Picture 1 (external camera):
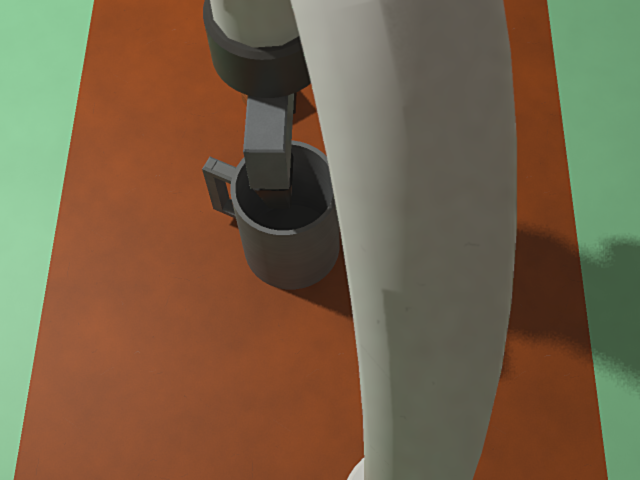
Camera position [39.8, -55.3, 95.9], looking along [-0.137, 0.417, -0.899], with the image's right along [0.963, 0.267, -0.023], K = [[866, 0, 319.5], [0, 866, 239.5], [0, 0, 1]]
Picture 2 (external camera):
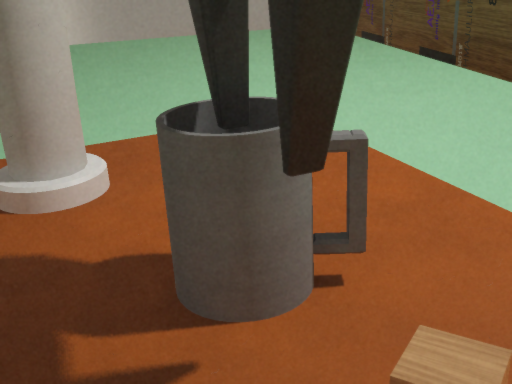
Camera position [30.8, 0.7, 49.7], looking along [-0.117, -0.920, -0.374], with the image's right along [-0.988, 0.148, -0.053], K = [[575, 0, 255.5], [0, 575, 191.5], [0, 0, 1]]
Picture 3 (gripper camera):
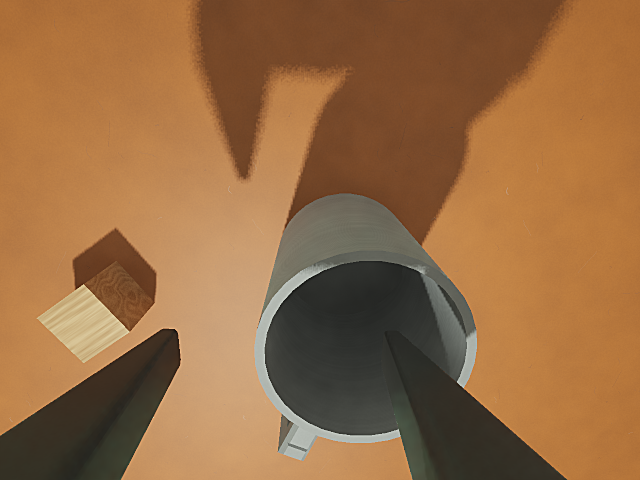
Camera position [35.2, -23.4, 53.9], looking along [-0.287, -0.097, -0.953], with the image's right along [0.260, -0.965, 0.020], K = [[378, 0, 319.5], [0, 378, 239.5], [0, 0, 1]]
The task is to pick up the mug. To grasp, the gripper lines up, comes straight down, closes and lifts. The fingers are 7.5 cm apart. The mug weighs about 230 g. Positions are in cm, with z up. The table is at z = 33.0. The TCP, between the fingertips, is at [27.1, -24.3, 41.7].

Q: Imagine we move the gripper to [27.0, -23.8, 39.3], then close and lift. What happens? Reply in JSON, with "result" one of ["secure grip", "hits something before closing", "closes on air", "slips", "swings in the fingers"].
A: {"result": "secure grip"}

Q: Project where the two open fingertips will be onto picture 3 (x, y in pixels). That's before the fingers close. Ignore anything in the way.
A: [185, 316] and [360, 317]

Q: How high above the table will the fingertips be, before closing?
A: 6.3 cm

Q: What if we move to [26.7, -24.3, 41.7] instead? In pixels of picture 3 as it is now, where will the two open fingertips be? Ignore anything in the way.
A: [177, 356] and [378, 357]

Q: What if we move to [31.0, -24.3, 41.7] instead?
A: [197, 250] and [416, 253]
